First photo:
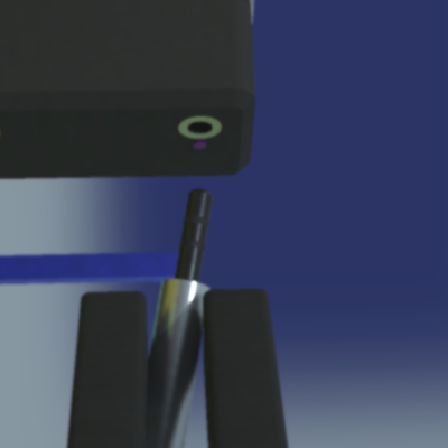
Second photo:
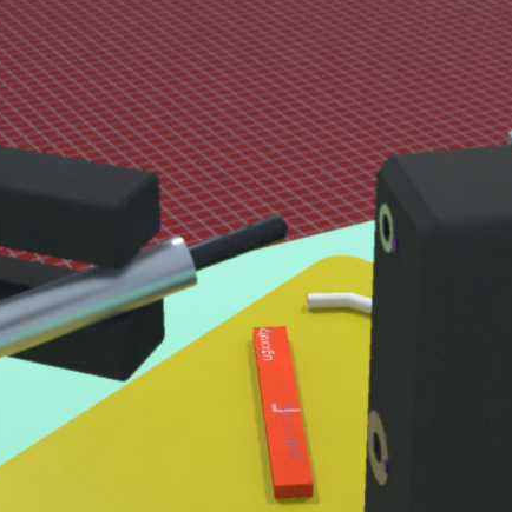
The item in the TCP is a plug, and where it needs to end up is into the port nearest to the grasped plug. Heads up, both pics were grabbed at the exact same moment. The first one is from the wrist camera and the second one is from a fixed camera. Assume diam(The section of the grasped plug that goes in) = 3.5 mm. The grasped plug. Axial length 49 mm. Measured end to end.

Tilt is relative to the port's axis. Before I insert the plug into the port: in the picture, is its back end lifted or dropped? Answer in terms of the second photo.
Dropped
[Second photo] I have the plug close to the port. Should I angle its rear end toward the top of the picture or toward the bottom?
Top
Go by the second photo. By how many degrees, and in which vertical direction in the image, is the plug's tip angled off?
14° up
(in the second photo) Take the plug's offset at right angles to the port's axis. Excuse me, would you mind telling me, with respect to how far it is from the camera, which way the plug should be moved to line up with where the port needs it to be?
Nearer the camera
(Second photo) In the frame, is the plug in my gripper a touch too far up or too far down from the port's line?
up
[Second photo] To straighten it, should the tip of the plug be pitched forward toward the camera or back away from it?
The tip should be pitched forward toward the camera.
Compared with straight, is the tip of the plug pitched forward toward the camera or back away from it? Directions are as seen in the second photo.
The tip is pitched back away from the camera.
